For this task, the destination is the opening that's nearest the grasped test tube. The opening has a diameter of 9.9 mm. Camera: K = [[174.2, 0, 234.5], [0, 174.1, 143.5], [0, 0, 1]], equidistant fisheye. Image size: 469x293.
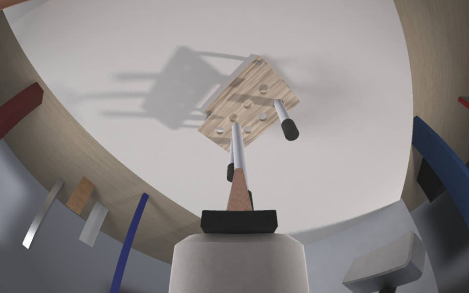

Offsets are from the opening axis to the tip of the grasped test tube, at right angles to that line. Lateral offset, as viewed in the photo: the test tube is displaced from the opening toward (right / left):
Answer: Right
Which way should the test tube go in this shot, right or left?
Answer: It should go left.
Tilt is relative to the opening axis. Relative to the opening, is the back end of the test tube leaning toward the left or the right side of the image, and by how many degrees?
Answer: Toward the right side, 4 degrees
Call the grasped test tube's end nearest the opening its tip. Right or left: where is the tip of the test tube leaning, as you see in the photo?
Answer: left
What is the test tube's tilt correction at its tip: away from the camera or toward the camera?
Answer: The tip needs 2° away from the camera.
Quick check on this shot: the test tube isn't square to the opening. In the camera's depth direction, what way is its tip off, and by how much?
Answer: Toward the camera, 2°
